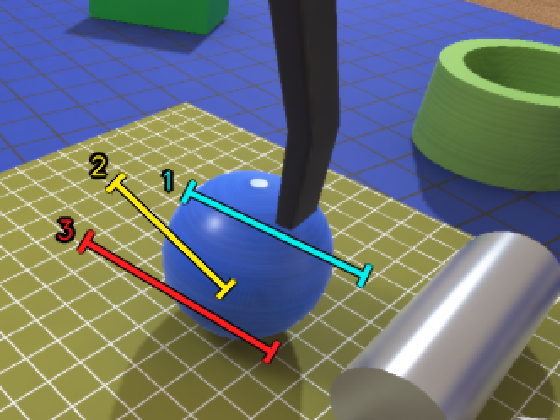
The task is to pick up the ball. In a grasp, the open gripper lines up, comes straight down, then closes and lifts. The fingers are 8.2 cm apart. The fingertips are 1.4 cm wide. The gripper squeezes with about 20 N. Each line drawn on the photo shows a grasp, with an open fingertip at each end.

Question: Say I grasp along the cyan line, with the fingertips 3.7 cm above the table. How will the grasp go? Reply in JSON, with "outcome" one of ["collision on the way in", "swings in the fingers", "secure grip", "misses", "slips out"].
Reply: {"outcome": "secure grip"}
